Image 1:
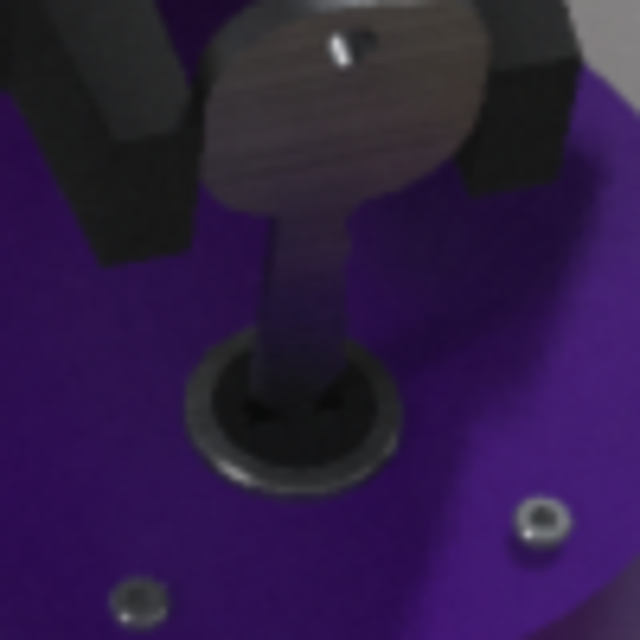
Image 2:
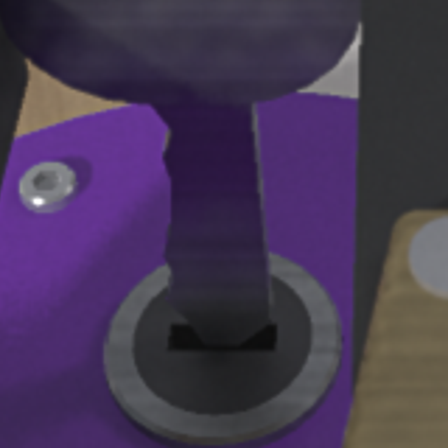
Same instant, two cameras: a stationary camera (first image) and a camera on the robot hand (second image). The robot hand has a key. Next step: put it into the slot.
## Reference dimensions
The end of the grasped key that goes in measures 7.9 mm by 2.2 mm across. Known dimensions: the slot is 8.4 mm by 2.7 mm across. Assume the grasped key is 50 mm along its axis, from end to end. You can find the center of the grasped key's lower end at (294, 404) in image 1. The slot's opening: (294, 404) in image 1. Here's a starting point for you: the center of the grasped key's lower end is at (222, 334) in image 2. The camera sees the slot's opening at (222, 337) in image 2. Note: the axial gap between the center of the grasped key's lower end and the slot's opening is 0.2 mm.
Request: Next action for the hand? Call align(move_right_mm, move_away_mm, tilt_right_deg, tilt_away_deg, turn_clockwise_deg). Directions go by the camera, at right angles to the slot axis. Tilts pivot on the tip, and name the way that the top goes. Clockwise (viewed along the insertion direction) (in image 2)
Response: align(0.0, -0.2, 0, 0, 0)
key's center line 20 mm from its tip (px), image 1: (316, 248)
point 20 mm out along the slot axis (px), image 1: (316, 249)
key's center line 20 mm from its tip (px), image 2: (201, 158)
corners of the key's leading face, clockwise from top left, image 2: (208, 322), (239, 322), (237, 346), (206, 346)
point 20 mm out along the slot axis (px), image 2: (200, 161)
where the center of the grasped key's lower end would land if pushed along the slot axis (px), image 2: (223, 335)
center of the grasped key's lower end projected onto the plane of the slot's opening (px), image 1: (294, 405)

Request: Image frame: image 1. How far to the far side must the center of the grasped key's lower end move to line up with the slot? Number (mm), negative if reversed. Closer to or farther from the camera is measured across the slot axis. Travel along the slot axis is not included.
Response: 0

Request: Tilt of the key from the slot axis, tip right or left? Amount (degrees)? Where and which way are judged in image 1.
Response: 0°
